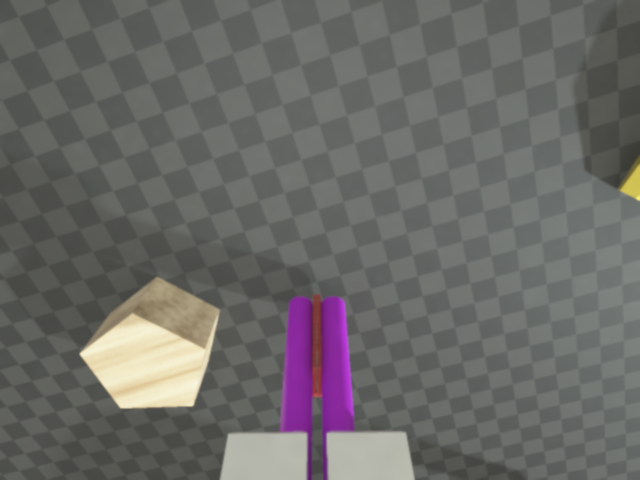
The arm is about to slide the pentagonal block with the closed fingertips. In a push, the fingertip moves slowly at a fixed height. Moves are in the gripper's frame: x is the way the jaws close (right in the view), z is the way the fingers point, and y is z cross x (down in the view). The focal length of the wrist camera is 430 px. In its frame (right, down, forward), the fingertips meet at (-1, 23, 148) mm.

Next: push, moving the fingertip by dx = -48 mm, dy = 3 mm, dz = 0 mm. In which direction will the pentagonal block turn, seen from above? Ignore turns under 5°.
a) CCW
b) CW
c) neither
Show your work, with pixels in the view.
The push goes from (316, 308) to (177, 315).
In the view, it goes mostly left.
The center of mass is at (158, 345). Projected to the push's height, it's at (162, 337).
The push's line passes above the center of mass.
Pushing left, above the center of mass, turns it counterclockwise.
Answer: a

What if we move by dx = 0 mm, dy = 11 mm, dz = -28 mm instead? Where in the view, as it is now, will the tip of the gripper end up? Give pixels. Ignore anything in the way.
(317, 397)
